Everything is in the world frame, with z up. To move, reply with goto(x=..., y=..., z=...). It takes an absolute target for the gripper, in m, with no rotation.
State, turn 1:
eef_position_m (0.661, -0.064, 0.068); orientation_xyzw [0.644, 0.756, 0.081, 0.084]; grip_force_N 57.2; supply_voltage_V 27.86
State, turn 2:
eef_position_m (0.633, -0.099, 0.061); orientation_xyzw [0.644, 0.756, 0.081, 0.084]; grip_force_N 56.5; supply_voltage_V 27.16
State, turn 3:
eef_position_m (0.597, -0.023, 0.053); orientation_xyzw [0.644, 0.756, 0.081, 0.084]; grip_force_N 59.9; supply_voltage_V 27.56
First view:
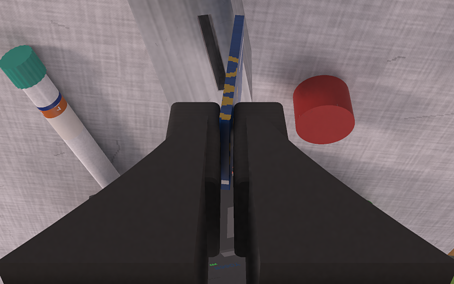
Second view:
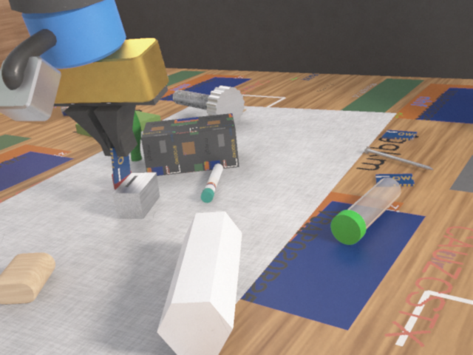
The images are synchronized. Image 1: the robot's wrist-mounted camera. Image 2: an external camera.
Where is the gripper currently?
(0.597, -0.023, 0.053)
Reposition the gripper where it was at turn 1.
goto(x=0.661, y=-0.064, z=0.068)
